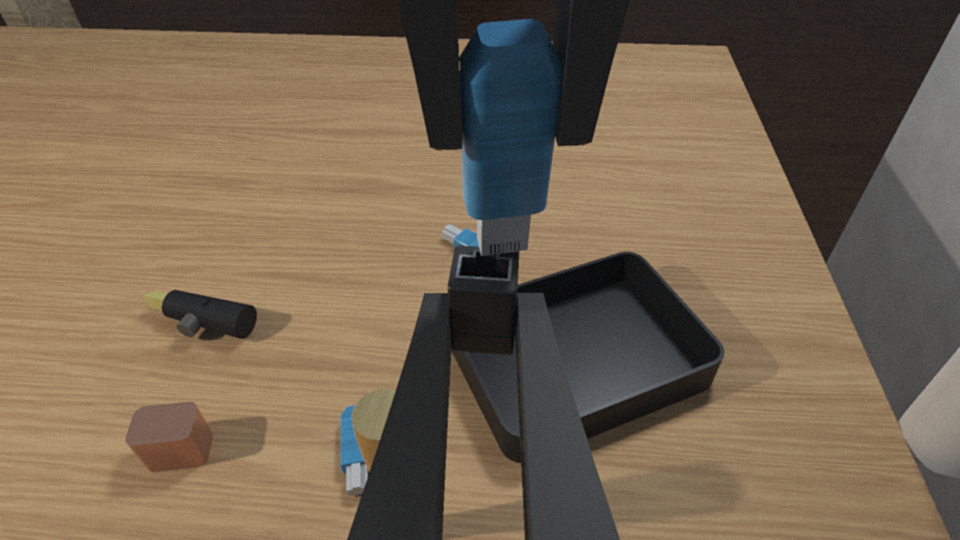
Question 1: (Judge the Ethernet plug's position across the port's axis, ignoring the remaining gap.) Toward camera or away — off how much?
6.5 mm away from the camera.

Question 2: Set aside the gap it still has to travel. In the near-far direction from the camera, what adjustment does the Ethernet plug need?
Move it nearer the camera.

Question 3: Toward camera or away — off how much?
6.5 mm away from the camera.

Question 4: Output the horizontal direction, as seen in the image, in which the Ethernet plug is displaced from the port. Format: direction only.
right

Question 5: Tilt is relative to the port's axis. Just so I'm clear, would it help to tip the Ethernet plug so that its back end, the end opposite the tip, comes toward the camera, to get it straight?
No

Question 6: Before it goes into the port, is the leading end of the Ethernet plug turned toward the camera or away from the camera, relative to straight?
away

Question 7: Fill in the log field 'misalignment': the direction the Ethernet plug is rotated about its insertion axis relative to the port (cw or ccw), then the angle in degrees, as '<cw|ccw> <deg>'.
ccw 16

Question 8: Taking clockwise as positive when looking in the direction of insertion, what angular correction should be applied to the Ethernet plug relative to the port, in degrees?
16°
